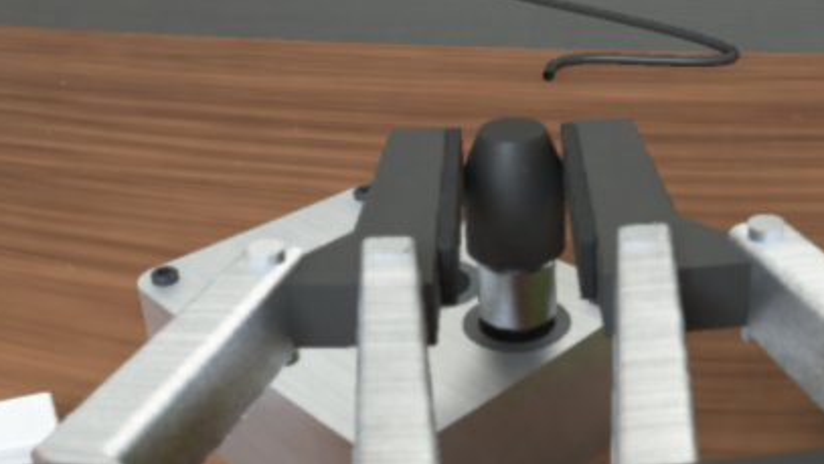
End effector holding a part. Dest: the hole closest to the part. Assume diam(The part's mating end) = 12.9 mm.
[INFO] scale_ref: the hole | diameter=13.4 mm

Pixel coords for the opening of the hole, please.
[516, 322]
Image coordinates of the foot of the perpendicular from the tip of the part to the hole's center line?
[516, 307]
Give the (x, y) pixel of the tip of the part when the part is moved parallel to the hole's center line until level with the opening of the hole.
[518, 332]
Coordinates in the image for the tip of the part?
[517, 317]
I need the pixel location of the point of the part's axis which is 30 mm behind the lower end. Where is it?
[512, 156]
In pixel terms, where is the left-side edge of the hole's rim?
[477, 323]
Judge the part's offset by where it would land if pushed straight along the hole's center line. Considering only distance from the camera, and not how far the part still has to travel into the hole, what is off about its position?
It is too close to the camera
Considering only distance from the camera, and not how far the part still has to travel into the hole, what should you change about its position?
Move it farther from the camera
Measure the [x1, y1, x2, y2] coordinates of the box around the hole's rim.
[477, 302, 555, 343]
